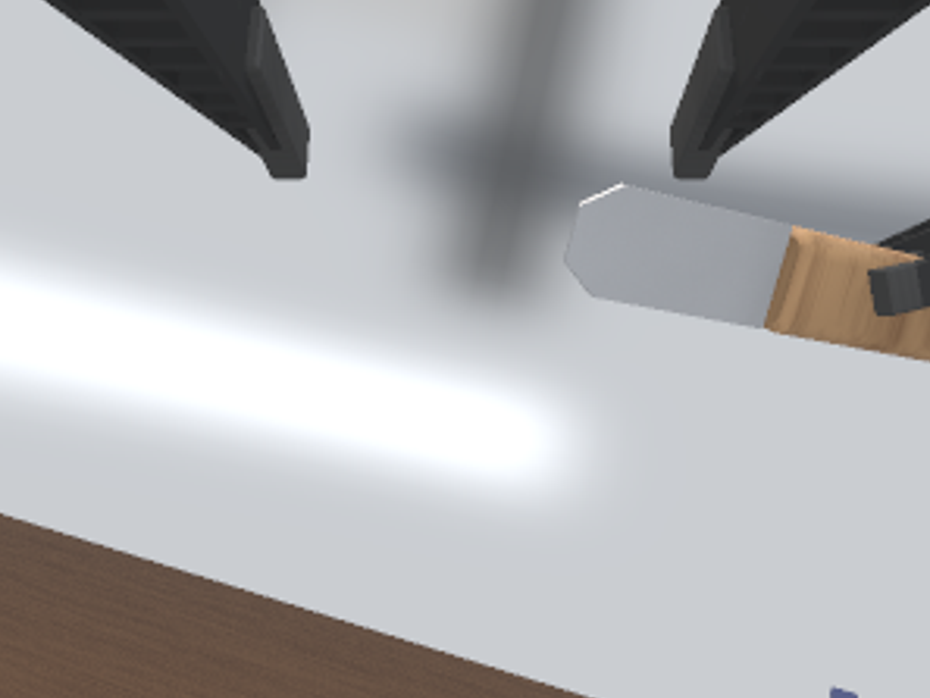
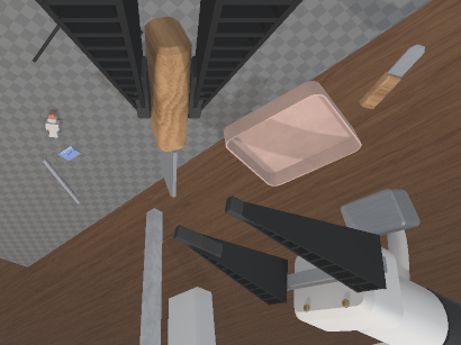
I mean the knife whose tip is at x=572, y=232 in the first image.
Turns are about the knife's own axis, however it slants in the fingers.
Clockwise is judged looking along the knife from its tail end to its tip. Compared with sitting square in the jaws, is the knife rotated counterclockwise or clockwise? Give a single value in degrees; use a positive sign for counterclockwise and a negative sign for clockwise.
18

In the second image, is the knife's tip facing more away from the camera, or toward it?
away
